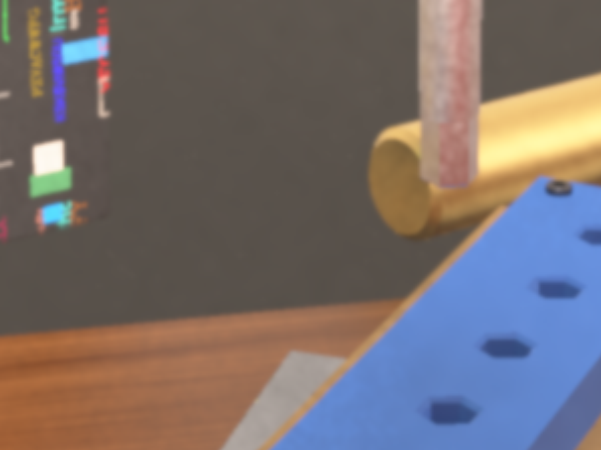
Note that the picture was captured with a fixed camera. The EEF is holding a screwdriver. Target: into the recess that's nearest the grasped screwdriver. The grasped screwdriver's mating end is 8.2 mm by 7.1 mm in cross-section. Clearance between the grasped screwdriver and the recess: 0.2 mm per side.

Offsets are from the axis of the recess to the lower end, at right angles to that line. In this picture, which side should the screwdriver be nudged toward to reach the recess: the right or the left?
It should be nudged toward the right.
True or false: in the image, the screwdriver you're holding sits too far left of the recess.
True
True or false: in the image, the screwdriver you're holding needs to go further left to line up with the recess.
False
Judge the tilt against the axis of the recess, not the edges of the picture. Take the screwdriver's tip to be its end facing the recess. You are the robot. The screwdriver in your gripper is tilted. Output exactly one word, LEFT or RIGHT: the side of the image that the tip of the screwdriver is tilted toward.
RIGHT
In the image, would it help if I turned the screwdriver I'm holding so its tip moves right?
No
